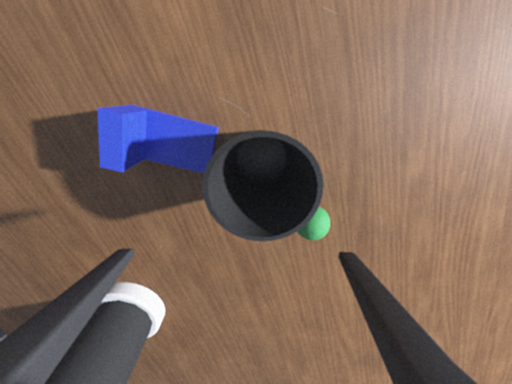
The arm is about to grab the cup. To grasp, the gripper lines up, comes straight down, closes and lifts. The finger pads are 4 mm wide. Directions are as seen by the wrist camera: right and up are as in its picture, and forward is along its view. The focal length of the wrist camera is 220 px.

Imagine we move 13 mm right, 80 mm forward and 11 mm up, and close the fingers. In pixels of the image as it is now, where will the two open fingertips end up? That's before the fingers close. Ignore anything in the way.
(203, 211) and (317, 213)

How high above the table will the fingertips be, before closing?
50 mm

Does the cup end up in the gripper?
No

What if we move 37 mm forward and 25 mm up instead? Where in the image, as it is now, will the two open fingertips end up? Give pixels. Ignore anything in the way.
(166, 194) and (316, 196)

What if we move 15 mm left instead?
(101, 251) and (305, 254)

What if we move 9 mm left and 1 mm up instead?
(114, 250) and (318, 253)

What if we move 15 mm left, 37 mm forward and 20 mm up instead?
(142, 203) and (292, 204)

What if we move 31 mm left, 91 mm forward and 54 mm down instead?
(157, 285) and (263, 287)

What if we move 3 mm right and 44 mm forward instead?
(175, 233) and (317, 235)

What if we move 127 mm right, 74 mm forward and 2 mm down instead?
(345, 228) and (463, 230)

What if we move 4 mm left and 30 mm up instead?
(125, 185) and (330, 187)
